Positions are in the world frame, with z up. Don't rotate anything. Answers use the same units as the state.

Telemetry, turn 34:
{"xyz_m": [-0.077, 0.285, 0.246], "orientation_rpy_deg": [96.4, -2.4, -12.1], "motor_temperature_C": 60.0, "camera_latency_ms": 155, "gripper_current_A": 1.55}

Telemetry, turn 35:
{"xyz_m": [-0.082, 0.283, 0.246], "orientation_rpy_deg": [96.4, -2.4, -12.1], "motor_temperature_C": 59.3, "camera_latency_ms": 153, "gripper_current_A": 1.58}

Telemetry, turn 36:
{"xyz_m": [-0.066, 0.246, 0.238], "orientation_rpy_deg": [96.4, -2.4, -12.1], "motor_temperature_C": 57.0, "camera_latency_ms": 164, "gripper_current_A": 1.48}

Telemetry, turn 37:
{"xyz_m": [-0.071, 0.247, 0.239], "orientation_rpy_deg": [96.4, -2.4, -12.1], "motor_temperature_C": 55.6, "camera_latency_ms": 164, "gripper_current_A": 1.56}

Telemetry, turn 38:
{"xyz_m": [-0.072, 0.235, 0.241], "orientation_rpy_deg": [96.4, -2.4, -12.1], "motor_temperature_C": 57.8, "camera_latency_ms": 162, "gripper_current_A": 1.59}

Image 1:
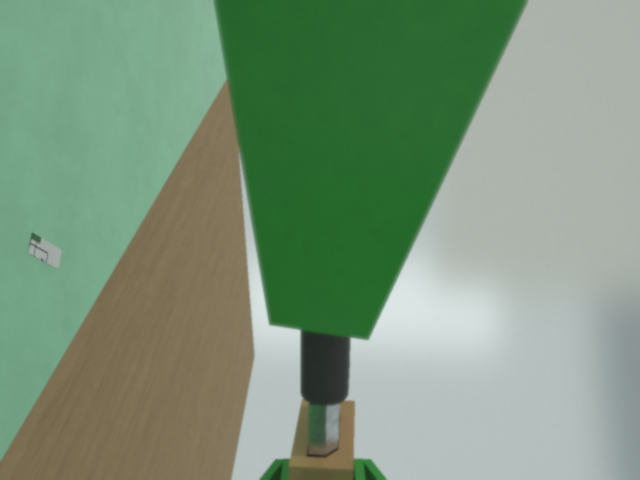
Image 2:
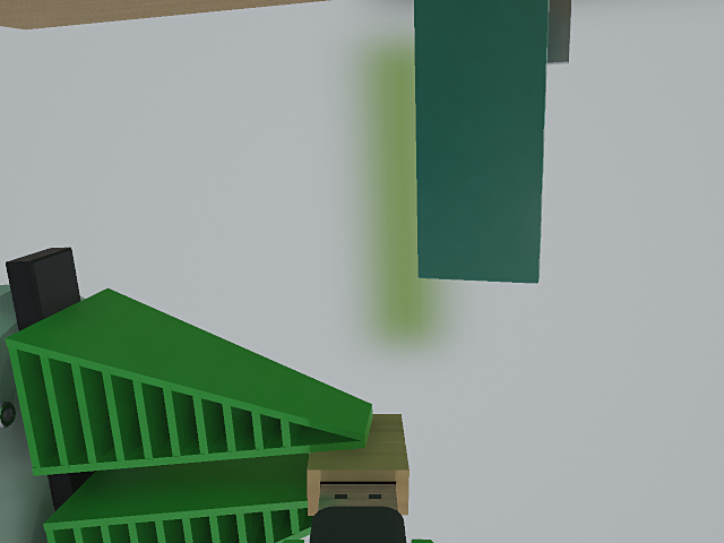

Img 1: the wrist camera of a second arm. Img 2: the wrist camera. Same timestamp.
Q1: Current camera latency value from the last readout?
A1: 162 ms

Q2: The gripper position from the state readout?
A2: [-0.072, 0.235, 0.241]

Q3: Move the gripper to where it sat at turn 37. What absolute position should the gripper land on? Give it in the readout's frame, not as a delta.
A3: [-0.071, 0.247, 0.239]
